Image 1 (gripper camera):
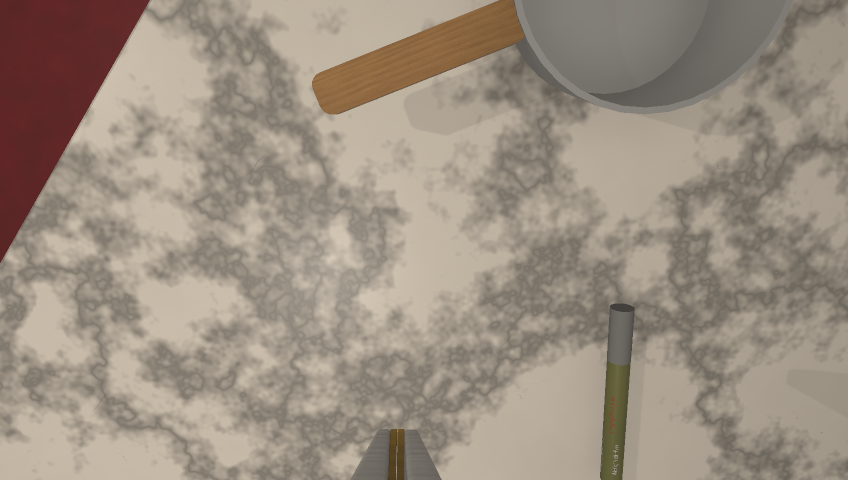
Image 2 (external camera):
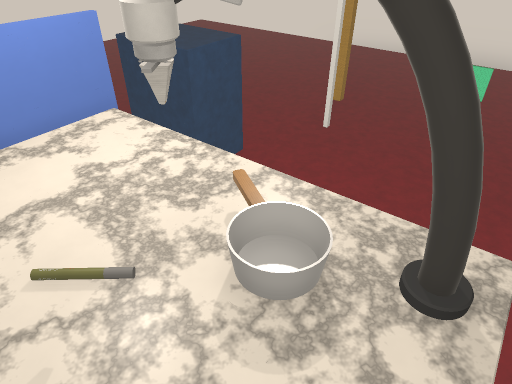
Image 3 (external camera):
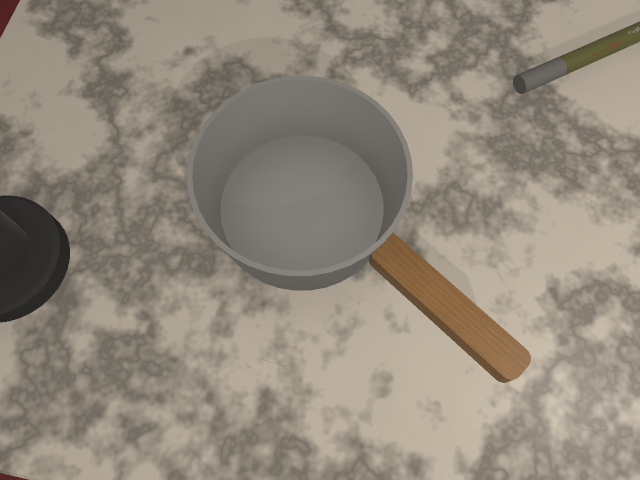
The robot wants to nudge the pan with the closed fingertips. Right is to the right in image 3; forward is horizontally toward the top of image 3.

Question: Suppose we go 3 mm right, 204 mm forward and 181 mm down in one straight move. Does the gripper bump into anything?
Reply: No
